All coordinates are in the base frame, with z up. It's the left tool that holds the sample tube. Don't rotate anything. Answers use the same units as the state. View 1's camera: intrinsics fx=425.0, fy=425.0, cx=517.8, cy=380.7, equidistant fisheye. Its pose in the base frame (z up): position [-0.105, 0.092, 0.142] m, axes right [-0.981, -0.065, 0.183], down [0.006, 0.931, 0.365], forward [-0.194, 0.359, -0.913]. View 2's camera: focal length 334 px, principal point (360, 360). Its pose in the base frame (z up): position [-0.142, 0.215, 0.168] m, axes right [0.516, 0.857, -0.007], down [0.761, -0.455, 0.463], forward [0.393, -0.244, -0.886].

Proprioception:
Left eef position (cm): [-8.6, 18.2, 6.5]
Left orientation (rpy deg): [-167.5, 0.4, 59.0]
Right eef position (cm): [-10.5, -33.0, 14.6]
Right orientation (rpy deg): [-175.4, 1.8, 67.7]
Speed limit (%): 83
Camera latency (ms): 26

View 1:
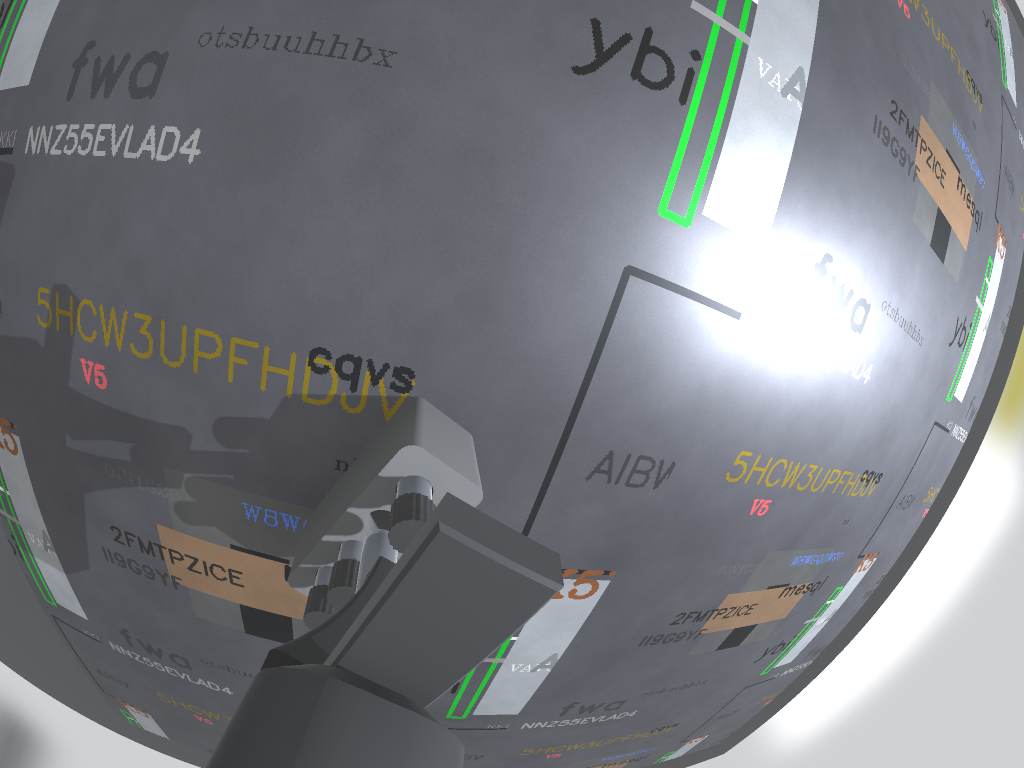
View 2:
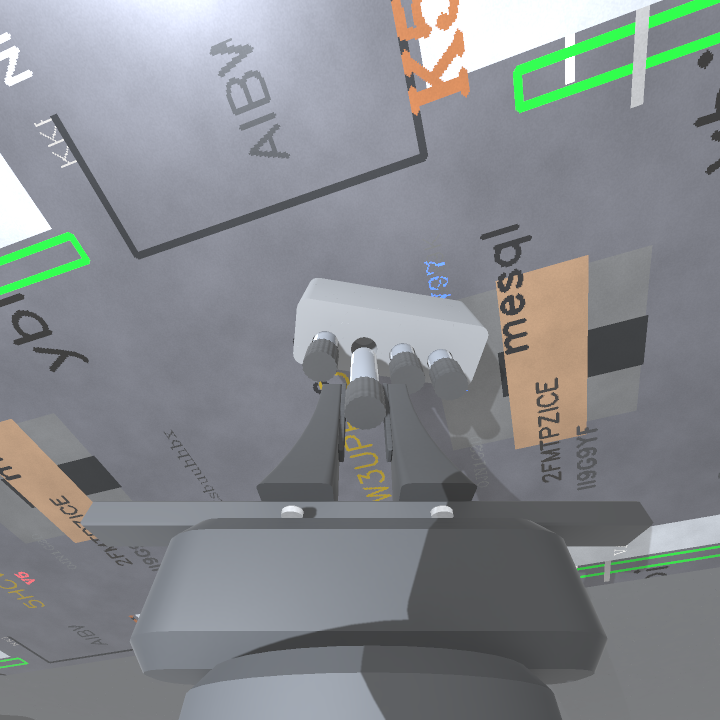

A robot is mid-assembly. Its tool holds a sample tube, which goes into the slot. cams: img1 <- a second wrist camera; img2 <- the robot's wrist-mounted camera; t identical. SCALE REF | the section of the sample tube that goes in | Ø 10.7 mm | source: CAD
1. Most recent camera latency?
26 ms
